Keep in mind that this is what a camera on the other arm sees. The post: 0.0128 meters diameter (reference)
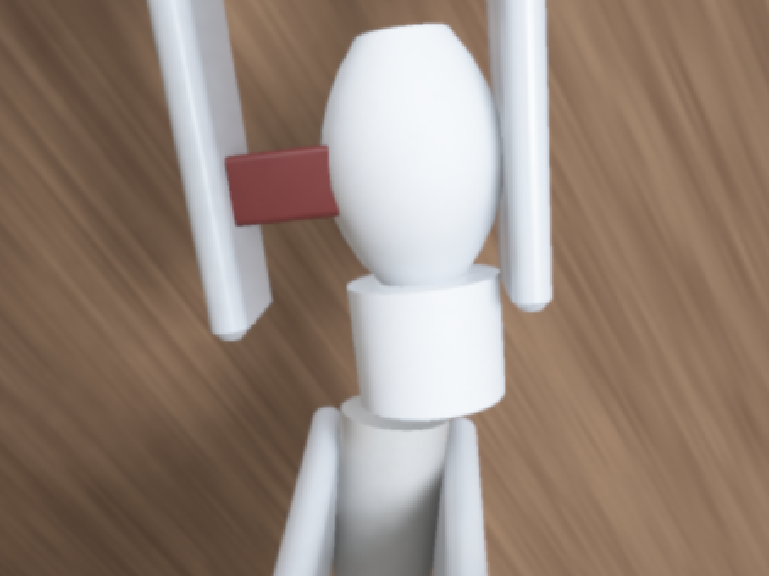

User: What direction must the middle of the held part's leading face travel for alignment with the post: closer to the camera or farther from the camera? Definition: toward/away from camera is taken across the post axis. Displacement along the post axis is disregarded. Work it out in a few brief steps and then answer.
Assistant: Leading end at x=432, y=397, post at x=395, y=410
Gap along the axis ≈ 1.6 mm
Pushed straight on, it lands at x=431, y=409
Its miss has a component of 4.3 px farther from the camera
Scale that way ≈ 2.83 px/mm
Offset = 4.3 / 2.83 = 1.5 mm
Answer: closer
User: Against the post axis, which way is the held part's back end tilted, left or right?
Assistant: left
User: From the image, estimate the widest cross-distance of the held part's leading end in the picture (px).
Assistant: 144 px
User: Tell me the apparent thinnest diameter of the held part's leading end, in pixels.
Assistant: 44 px
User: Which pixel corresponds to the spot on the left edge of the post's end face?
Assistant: x=341, y=405
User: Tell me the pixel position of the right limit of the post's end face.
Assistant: x=449, y=415
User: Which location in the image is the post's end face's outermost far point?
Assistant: x=398, y=393
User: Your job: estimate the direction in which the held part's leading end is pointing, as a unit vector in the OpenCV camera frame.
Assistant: [0.11, 0.91, 0.40]
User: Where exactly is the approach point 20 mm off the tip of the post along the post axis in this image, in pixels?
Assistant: x=410, y=234
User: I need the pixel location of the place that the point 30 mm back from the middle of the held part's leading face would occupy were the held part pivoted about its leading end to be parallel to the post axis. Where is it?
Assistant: x=461, y=118
